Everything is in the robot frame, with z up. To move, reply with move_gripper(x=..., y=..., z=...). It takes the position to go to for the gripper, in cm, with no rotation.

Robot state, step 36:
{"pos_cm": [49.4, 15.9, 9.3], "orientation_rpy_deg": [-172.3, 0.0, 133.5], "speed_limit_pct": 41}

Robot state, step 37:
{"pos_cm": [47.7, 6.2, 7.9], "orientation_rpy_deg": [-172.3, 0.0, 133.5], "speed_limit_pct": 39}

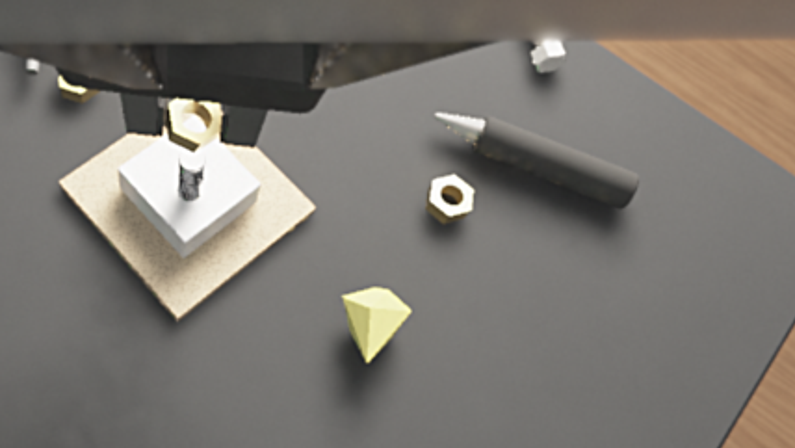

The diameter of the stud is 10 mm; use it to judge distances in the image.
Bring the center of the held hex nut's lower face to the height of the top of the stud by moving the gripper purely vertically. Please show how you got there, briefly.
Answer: Now at [47.7, 6.2, 7.9]
Move by [0.0, 0.0, -3.0]
x: 47.7 + 0.0 = 47.7
y: 6.2 + 0.0 = 6.2
z: 7.9 - 3.0 = 4.9
Answer: move_gripper(x=47.7, y=6.2, z=4.9)
